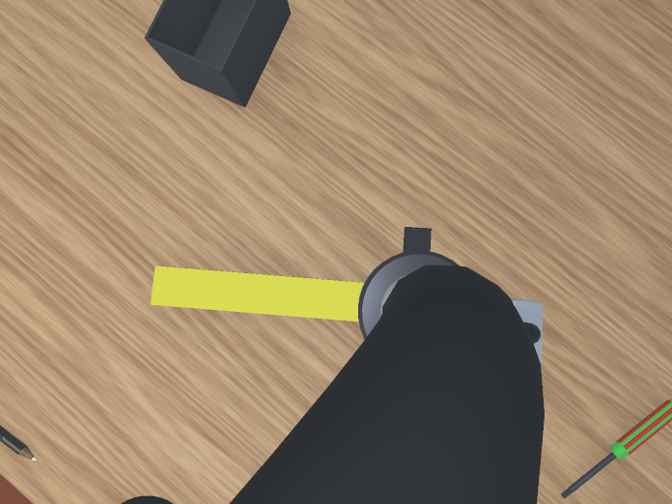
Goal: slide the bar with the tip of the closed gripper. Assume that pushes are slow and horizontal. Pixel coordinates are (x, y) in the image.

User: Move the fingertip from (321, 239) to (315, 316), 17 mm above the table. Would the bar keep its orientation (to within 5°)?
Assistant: No
